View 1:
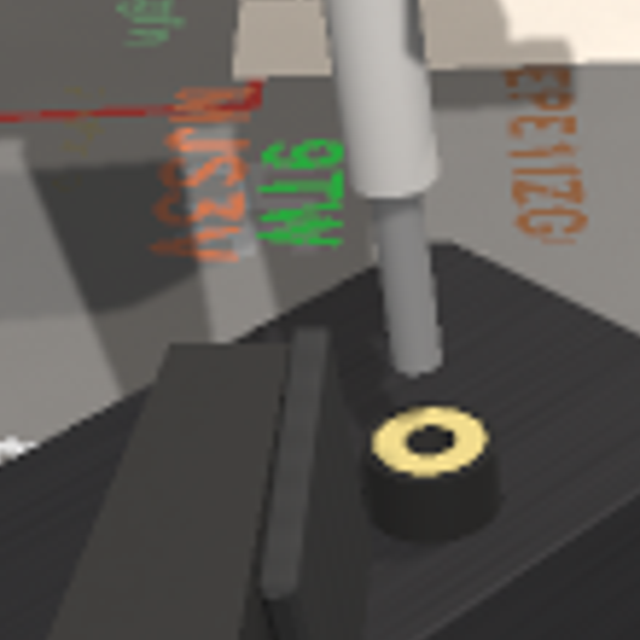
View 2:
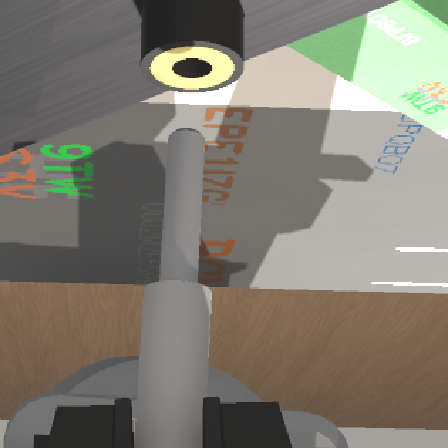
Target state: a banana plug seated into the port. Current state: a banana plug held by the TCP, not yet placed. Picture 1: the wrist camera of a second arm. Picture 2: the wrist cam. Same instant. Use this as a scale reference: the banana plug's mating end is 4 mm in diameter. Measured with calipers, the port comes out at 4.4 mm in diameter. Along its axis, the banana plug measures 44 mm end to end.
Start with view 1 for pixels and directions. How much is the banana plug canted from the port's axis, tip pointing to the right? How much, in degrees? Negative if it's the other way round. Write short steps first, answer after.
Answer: Tip at [418, 366]
30 mm back along its center line: [375, 36]
If it were straight, that would be at [393, 35]
The difference has a component of 18.1 px to the left
At about 13.44 px/mm, that's 18.1 / 13.44 = 1.3 mm
Its tail end leans asin(1.3 / 30) = 2° that way, so its tip points to the right
Final answer: +2

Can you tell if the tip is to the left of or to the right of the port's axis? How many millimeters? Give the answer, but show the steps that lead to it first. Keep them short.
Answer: Tip at [418, 366], port at [429, 440]
Gap along the axis ≈ 7.7 mm
Pushed straight in, it lands at [423, 443]
Its miss has a component of 6.3 px to the left
Scale that way ≈ 12.09 px/mm
Offset = 6.3 / 12.09 = 0.5 mm
Final answer: 0.5 mm left
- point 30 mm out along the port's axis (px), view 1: [407, 124]
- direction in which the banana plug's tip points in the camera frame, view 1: [0.04, 0.84, 0.54]
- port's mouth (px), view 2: [192, 68]
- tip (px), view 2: [186, 133]
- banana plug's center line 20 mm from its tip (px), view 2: [176, 309]
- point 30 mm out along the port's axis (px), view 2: [190, 330]
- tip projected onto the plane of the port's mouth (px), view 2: [187, 69]
